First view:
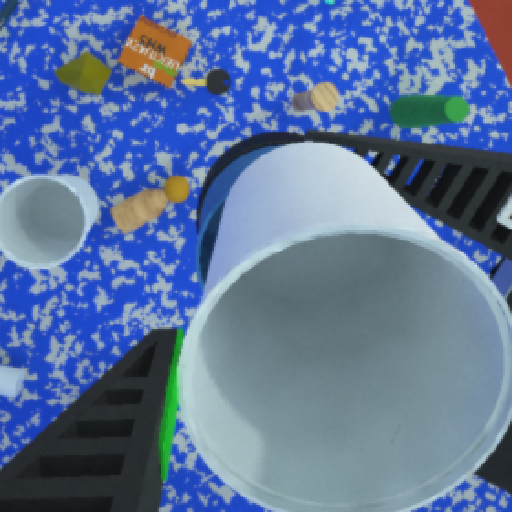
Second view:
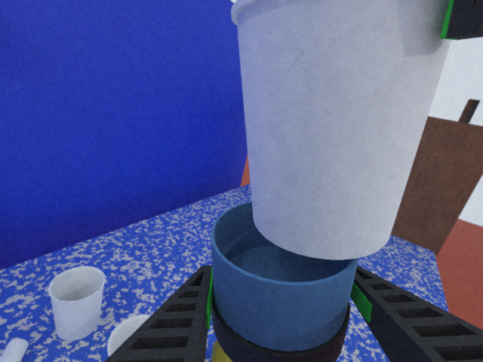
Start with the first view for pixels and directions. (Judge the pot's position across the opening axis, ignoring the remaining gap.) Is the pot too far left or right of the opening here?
right

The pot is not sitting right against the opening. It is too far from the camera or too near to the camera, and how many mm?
Too near to the camera, by 11 mm.

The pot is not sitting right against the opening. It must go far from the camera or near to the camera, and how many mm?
Far from the camera, by 11 mm.

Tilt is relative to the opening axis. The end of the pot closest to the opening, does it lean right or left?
It leans right.

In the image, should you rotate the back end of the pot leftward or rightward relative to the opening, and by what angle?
Rightward, 2°

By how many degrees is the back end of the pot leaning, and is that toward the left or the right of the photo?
2°, toward the left.
